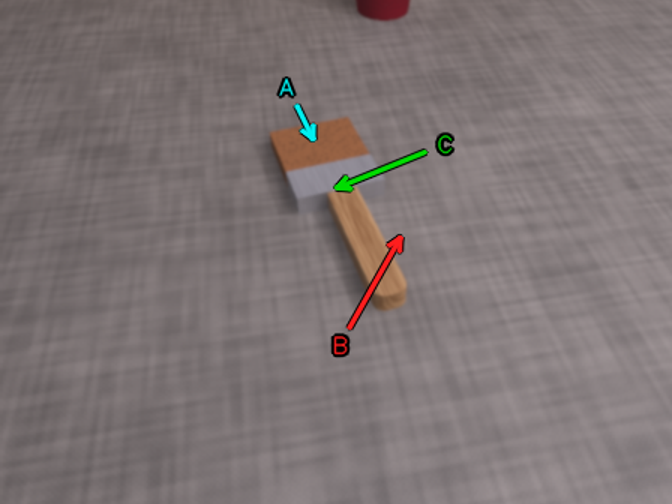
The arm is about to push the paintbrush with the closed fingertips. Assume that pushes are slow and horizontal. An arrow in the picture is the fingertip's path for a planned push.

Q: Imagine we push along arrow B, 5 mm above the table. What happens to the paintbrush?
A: It slides, and turns counterclockwise by about 25° (seen from above).
